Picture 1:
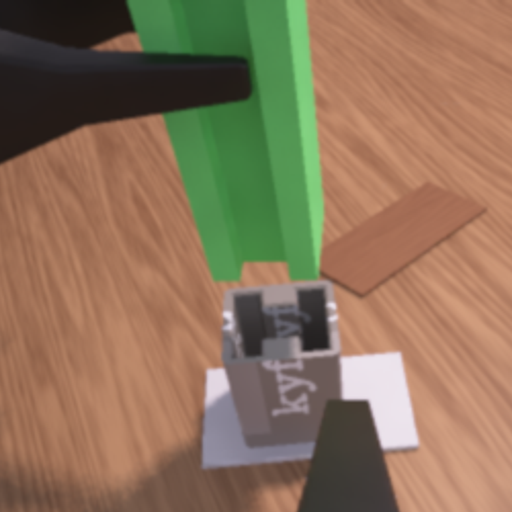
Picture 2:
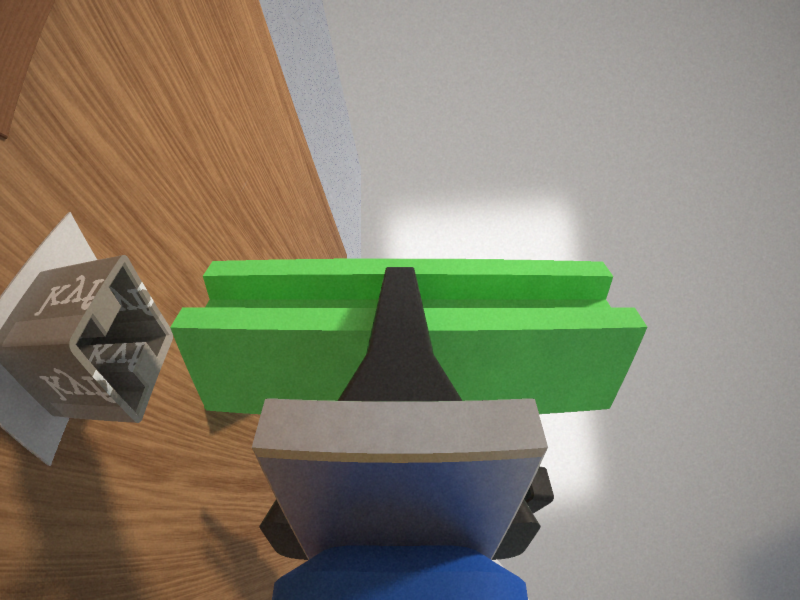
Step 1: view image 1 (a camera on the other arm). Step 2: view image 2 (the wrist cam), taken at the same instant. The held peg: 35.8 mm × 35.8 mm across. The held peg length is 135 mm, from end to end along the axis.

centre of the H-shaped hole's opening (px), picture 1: (279, 320)
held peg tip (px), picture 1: (270, 245)
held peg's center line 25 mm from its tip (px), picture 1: (258, 178)
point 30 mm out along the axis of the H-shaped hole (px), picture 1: (269, 253)
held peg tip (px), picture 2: (207, 334)
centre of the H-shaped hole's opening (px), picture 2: (128, 339)
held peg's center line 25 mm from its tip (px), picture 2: (277, 336)
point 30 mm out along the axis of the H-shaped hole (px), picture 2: (194, 335)
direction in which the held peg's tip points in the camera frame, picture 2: [-1.00, 0.00, 0.00]
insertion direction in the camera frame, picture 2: [-0.99, 0.08, 0.06]
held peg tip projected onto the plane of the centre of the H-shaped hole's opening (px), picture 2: (131, 339)
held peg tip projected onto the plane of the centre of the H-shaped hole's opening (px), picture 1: (282, 322)

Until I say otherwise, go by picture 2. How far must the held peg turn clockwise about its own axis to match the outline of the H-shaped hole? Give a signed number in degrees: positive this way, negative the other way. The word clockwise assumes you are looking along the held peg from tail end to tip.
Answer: -8

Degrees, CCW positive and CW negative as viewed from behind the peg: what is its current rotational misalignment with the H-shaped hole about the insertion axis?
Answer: -8°

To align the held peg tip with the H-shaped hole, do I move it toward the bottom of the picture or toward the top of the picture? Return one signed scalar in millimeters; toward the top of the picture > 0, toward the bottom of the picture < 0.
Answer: 0

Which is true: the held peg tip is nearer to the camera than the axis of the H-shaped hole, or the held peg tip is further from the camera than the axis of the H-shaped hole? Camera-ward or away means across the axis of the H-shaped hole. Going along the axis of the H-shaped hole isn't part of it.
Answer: further

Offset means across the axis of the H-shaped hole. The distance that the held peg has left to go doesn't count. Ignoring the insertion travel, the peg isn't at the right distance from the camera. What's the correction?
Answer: Bring it closer to the camera.

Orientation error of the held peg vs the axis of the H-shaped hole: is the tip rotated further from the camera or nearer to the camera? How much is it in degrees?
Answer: 3 degrees nearer

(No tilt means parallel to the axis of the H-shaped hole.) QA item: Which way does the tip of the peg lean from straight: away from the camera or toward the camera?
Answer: The tip leans 3° toward the camera.

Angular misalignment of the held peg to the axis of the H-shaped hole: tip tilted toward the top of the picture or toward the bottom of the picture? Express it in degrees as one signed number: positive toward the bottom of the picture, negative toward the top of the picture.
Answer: -5

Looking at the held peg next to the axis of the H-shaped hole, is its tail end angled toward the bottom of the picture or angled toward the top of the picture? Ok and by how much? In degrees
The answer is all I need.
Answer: 5 degrees down
